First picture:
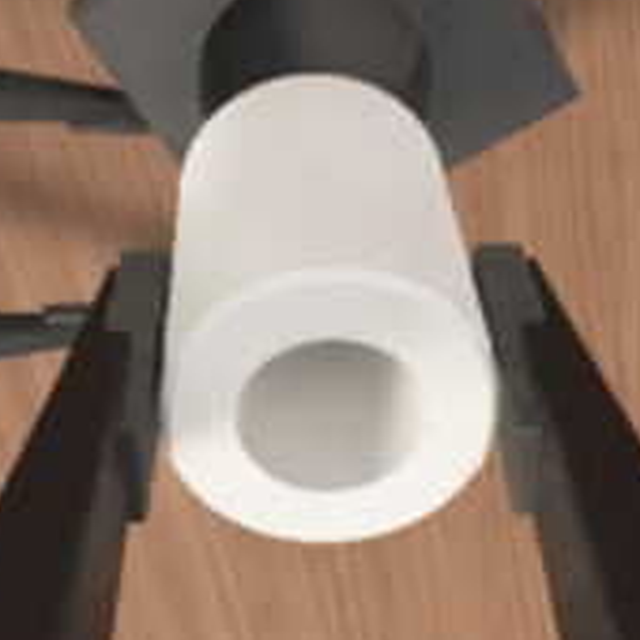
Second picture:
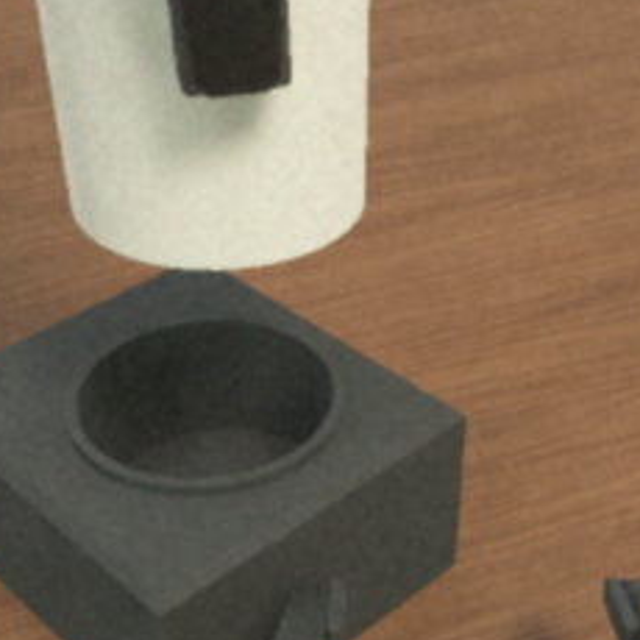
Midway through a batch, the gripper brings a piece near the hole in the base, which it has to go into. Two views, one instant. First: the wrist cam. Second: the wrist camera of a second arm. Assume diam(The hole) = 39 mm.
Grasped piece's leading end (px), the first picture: [312, 197]
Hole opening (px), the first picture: [314, 83]
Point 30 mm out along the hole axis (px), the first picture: [317, 159]
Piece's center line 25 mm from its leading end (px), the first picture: [320, 287]
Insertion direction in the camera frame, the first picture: [0.00, -0.49, 0.87]
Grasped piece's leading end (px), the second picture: [219, 195]
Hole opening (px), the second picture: [205, 393]
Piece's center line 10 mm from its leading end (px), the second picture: [214, 119]
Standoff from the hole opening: 0.0321 m
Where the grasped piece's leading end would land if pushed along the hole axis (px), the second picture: [239, 392]
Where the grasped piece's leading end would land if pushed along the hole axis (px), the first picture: [309, 112]

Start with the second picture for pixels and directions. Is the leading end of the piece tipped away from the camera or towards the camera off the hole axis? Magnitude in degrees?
1.6° towards

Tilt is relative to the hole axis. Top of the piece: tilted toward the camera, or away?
Away

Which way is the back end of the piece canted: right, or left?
It's canted right.

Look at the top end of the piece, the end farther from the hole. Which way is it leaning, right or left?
Right

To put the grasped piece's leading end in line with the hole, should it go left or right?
Left
